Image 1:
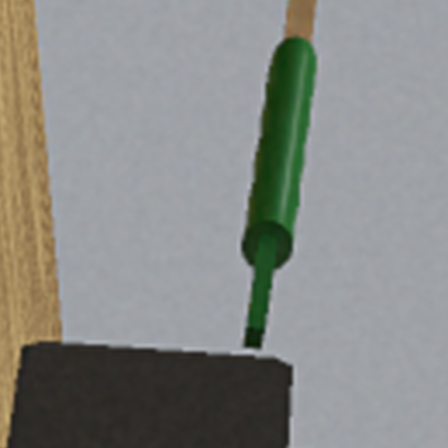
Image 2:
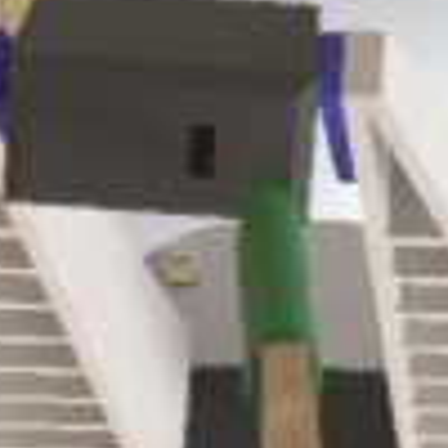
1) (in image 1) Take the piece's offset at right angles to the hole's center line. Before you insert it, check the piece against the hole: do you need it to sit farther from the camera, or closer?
Farther
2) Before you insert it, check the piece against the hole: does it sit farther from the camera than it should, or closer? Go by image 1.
Closer
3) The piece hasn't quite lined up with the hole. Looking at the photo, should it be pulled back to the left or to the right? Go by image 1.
It should be pulled back to the left.
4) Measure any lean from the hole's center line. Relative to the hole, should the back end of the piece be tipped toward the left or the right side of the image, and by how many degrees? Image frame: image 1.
Toward the left side, 4 degrees
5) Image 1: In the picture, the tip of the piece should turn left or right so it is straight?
right
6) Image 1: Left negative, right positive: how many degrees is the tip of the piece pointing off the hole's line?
-4°
